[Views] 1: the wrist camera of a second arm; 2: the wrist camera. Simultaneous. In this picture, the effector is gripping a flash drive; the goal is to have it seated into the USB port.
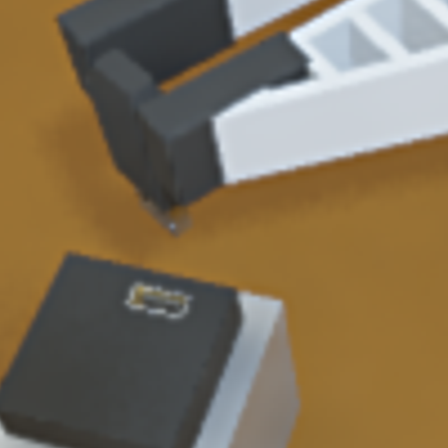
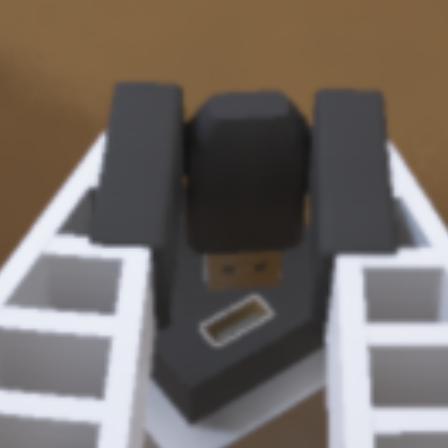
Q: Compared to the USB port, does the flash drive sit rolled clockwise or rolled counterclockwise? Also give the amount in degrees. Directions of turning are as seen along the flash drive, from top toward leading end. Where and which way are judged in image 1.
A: 30° clockwise
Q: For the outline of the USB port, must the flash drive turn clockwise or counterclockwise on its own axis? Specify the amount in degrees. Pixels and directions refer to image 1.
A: 30° counterclockwise
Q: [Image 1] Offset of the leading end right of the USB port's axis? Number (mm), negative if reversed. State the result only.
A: 7.2
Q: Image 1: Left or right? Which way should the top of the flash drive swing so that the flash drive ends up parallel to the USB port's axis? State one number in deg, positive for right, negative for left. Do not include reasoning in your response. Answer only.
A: 0
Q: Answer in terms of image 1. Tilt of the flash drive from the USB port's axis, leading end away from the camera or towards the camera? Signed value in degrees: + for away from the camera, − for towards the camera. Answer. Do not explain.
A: 0
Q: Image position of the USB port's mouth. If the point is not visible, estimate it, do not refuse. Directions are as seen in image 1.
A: (158, 301)
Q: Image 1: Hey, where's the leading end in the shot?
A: (166, 215)
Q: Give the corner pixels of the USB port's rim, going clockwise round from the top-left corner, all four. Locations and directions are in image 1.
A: (136, 286), (188, 297), (180, 315), (128, 304)
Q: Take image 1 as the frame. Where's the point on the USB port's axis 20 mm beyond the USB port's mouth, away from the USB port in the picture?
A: (140, 247)
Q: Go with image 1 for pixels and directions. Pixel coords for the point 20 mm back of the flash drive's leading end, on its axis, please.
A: (146, 150)
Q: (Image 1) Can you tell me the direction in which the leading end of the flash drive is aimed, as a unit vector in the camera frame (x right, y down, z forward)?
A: [0.03, 0.51, 0.86]
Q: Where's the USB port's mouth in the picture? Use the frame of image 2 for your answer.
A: (236, 320)
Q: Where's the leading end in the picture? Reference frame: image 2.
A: (242, 278)
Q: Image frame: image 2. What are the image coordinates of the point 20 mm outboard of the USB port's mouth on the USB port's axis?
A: (238, 255)
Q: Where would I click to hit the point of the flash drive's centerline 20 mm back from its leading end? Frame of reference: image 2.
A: (245, 200)
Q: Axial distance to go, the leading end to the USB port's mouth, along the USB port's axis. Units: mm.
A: 23.7 mm
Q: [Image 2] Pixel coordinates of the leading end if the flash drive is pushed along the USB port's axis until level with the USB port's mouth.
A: (239, 355)
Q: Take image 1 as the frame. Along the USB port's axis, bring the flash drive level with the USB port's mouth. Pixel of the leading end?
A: (186, 280)
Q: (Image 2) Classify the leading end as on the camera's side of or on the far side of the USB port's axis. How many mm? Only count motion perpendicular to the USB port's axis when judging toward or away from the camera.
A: 7.8 mm to the camera's side
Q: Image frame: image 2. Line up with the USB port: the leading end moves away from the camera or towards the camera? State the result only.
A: Away
